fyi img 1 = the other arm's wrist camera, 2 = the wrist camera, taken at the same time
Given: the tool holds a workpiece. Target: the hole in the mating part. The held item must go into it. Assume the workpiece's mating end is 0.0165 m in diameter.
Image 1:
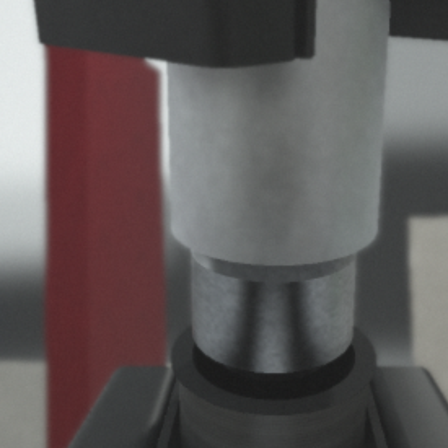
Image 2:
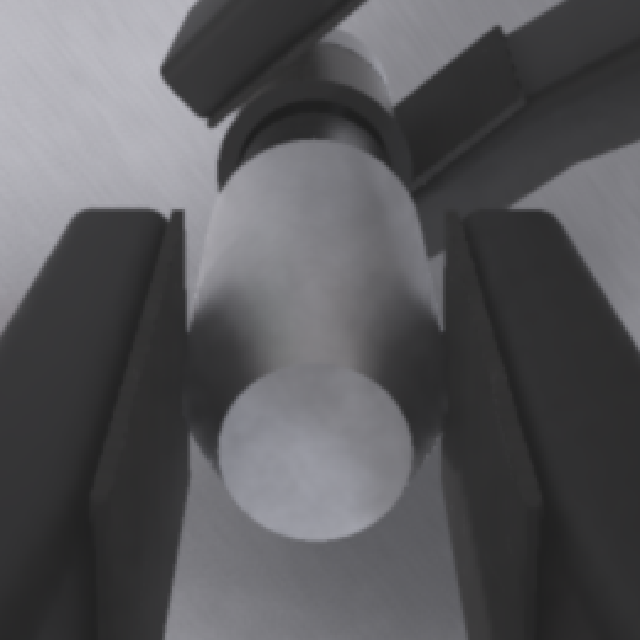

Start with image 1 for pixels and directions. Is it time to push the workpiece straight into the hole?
Yes. It's lined up and straight, so slide it straight in.
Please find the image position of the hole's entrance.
[273, 351]
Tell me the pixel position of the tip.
[272, 349]
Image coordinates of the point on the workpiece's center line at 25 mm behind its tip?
[275, 114]
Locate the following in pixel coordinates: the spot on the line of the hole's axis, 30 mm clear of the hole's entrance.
[278, 63]
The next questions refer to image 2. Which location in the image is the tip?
[314, 176]
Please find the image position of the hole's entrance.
[314, 173]
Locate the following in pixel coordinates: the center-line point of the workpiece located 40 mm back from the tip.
[315, 427]
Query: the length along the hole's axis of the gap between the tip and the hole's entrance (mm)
0.2 mm
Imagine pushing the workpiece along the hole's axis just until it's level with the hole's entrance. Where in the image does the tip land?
[314, 175]
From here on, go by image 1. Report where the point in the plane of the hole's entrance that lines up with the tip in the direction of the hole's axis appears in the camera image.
[272, 350]
